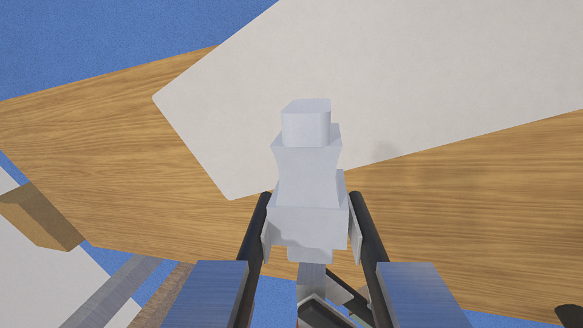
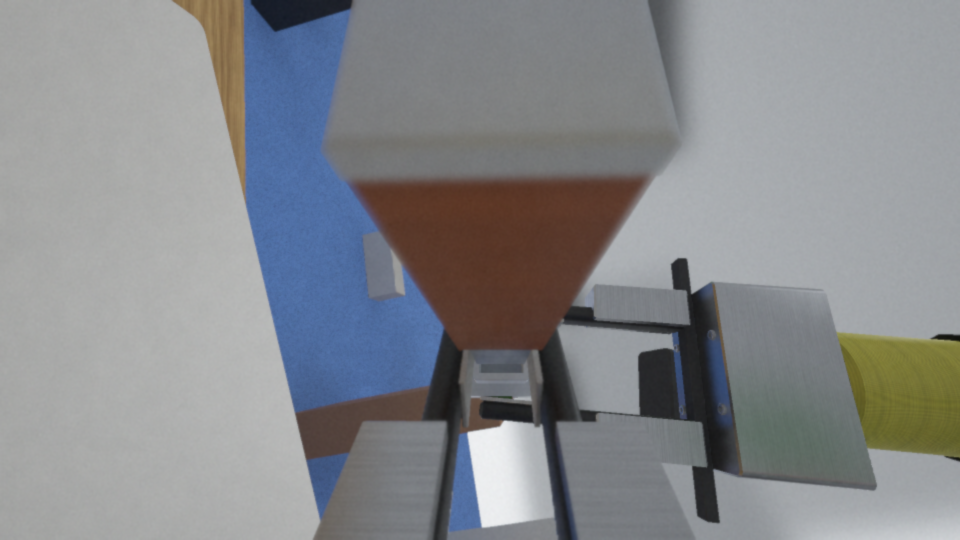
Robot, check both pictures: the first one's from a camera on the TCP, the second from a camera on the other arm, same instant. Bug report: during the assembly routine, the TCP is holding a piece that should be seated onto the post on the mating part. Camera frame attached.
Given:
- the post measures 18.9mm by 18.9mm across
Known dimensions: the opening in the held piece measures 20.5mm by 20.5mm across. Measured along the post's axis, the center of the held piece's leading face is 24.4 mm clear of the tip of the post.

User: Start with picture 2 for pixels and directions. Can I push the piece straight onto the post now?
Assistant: Yes. It's lined up and straight, so push it straight on.

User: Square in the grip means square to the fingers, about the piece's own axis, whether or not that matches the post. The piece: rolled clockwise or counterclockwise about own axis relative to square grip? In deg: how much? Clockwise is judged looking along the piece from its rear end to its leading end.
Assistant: Clockwise, 5 degrees
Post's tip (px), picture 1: [311, 273]
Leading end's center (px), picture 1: [311, 246]
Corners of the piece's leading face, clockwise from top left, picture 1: [293, 230], [332, 232], [333, 265], [287, 261]
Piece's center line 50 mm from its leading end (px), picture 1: [310, 175]
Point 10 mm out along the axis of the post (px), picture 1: [311, 262]
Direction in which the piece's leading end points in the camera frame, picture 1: [0.04, 0.92, 0.40]
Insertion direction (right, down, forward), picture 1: [0.04, 0.92, 0.40]
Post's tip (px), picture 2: [500, 340]
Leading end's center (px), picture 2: [500, 350]
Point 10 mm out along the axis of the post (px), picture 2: [500, 344]
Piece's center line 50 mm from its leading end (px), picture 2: [501, 363]
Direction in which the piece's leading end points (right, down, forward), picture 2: [-0.03, -0.37, -0.93]
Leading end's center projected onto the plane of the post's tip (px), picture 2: [500, 340]
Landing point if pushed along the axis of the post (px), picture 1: [312, 273]
